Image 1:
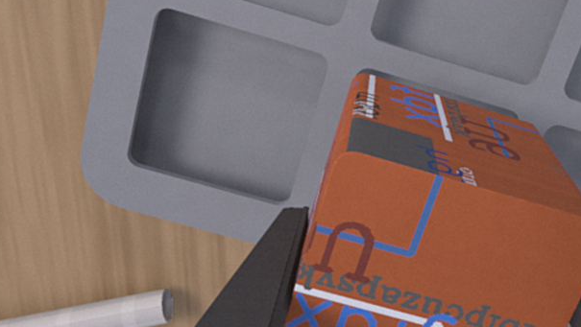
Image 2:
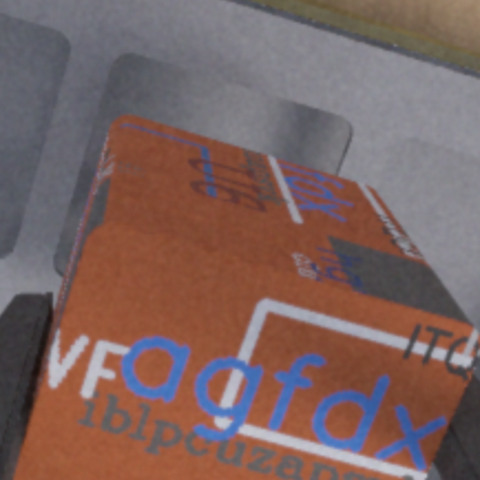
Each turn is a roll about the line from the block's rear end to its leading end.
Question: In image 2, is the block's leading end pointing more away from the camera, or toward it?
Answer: away

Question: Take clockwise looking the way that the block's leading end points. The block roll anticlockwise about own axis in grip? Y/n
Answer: no

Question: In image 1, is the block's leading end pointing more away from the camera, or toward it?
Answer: away
